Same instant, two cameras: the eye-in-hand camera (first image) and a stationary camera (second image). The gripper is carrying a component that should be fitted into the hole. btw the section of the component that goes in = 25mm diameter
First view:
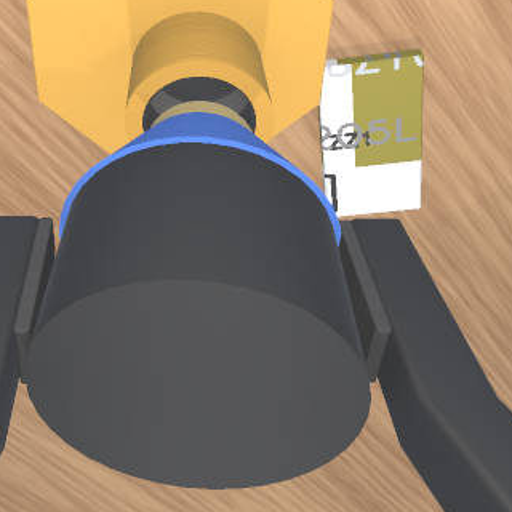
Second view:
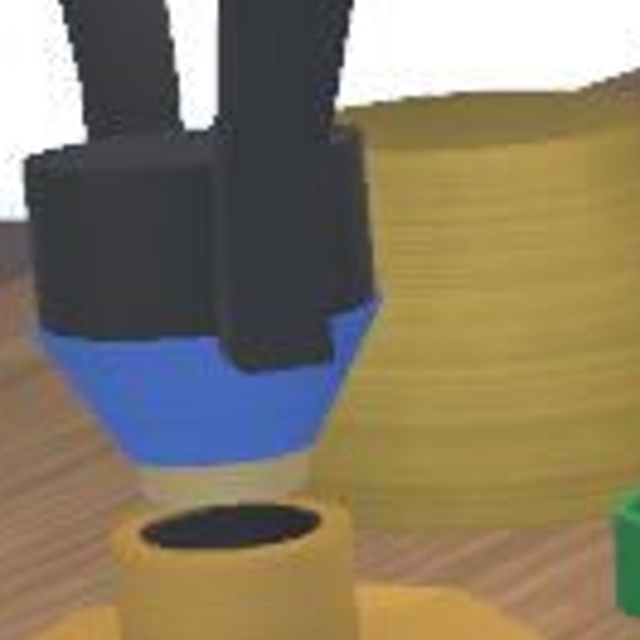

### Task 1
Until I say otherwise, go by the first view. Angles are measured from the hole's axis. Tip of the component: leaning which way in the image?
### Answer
Right
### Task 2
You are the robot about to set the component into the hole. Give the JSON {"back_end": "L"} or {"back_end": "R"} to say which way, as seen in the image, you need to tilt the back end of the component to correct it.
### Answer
{"back_end": "R"}
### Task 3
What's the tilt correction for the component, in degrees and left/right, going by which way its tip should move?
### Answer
3° left
